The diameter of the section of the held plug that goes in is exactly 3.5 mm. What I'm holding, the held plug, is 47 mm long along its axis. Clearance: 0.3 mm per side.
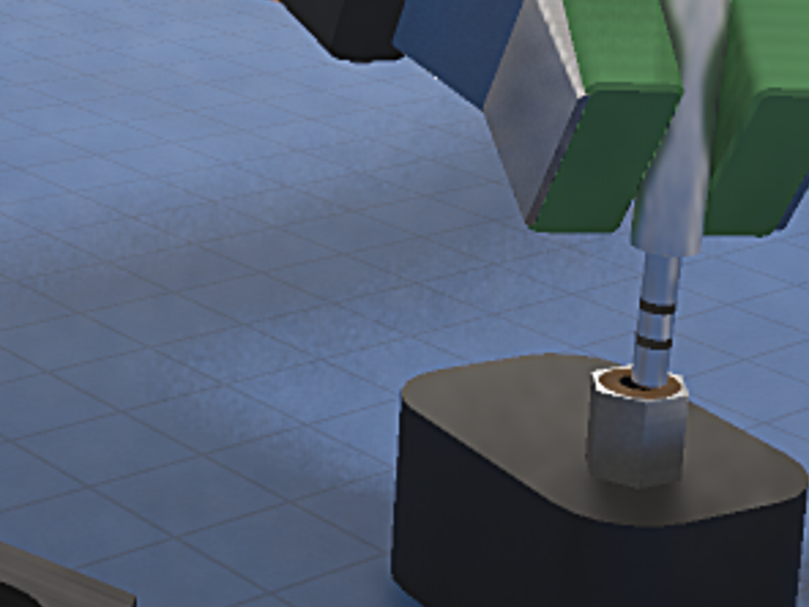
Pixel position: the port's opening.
(639, 383)
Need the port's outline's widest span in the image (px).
42
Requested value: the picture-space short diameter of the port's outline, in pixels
15
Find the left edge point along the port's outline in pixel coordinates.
(618, 381)
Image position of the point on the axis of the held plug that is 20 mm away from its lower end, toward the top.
(672, 184)
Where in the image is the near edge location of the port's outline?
(639, 390)
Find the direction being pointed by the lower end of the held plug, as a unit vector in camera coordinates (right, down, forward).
[-0.09, 0.98, 0.20]
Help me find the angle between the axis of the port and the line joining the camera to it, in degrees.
69
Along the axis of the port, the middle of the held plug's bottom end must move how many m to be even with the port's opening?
0.0002 m
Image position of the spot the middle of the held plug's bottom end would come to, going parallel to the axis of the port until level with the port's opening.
(648, 387)
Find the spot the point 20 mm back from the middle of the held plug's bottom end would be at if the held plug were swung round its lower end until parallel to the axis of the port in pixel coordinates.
(665, 184)
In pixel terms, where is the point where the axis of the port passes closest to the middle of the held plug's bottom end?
(640, 381)
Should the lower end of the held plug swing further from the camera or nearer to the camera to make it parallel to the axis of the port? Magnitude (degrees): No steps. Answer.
1 degree further
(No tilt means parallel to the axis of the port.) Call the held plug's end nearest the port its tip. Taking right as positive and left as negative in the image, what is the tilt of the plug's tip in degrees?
-2°
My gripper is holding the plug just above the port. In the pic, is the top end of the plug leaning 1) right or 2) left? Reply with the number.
1
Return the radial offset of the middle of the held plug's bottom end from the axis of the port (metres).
0.0011
